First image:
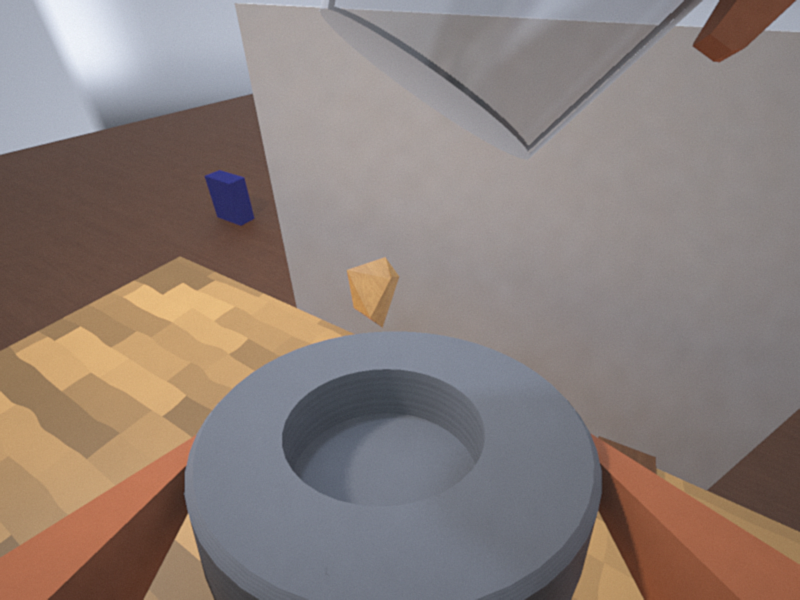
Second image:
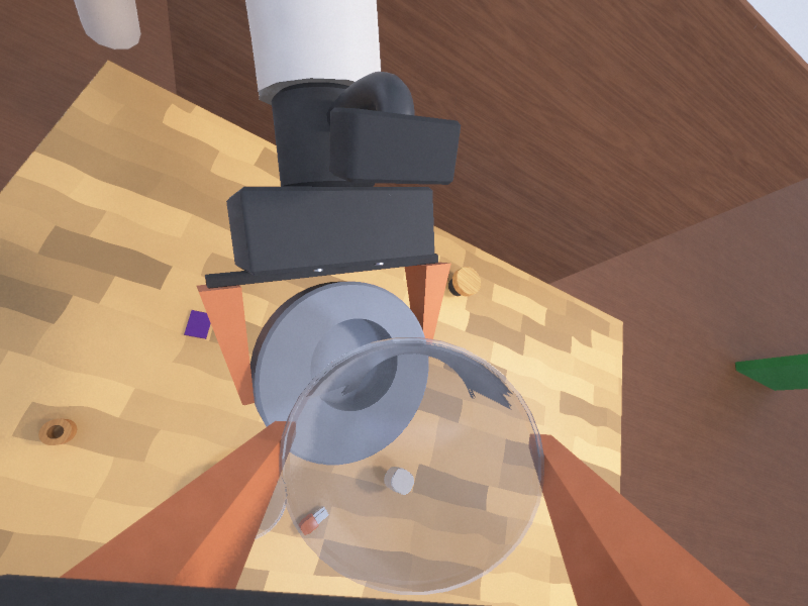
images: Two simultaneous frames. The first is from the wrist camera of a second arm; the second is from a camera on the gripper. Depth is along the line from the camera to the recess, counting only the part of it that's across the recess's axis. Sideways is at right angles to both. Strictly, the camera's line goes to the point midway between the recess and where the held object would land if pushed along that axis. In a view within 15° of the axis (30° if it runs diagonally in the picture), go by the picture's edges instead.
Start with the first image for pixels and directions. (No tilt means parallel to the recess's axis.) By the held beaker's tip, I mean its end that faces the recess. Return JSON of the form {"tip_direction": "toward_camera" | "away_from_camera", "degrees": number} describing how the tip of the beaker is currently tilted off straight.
{"tip_direction": "away_from_camera", "degrees": 2}
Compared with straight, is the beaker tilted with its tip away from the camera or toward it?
It's tilted with its tip away from the camera.
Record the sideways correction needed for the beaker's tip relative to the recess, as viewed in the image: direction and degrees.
Right, 31°
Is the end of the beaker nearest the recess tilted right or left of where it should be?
left
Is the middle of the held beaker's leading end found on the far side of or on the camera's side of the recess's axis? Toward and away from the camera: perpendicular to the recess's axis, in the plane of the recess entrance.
far side
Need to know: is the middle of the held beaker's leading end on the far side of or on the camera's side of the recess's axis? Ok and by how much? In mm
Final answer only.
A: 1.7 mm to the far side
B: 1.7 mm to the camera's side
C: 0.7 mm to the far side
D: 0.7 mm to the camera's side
A
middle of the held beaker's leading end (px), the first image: (429, 92)
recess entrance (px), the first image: (384, 421)
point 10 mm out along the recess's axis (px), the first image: (384, 389)
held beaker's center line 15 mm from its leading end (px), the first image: (473, 14)
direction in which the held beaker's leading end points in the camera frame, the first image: [-0.52, 0.78, 0.34]
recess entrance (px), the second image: (356, 364)
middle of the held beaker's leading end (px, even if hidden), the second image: (412, 411)
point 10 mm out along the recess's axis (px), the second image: (363, 368)
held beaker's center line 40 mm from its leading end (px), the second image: (410, 462)
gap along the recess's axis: 78.8 mm
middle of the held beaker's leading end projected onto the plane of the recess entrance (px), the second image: (340, 371)
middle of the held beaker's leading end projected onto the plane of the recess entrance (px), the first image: (419, 417)
